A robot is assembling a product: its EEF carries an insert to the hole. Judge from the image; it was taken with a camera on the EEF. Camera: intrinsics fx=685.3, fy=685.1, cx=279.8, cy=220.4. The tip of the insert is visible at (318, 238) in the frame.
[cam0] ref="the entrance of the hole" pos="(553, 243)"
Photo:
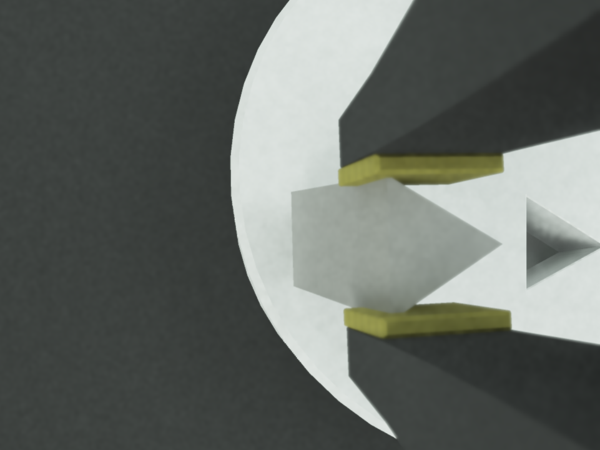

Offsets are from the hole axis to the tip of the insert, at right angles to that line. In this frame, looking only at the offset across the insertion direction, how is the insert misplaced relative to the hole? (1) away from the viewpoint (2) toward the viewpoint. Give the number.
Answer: 2
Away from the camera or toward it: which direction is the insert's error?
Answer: Toward the camera.
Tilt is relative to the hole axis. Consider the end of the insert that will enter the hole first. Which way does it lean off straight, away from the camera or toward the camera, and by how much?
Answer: Toward the camera, 9°
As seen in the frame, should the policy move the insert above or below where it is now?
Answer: Below
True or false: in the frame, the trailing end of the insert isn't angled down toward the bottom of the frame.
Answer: False
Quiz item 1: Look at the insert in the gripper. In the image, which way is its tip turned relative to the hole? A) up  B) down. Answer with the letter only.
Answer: A
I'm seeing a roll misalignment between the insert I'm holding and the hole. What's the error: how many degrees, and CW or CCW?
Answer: 5° CCW
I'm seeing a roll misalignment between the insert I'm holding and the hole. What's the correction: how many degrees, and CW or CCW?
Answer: 5° CW
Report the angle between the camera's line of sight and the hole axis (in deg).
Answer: 25 degrees
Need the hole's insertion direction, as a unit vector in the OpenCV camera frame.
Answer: [-0.05, 0.11, 0.99]
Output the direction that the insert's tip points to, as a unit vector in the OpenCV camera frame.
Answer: [-0.23, 0.00, 0.97]
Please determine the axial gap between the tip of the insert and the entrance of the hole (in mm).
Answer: 5.7 mm
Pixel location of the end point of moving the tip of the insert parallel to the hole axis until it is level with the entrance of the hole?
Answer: (315, 240)
